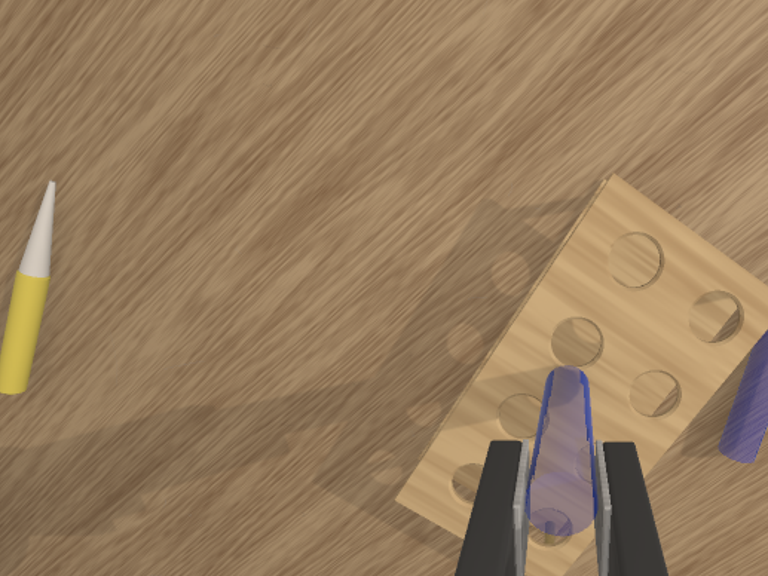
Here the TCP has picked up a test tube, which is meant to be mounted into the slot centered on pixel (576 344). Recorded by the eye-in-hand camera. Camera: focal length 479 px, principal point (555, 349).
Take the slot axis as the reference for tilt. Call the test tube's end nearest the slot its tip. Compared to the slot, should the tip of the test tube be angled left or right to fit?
Left.

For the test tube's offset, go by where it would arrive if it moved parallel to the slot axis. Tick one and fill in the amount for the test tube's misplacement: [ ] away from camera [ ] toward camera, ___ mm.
Away from camera, 15.5 mm

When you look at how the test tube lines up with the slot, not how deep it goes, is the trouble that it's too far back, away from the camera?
Yes

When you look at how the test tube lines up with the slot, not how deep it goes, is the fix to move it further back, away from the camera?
No

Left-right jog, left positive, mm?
-4.2 mm
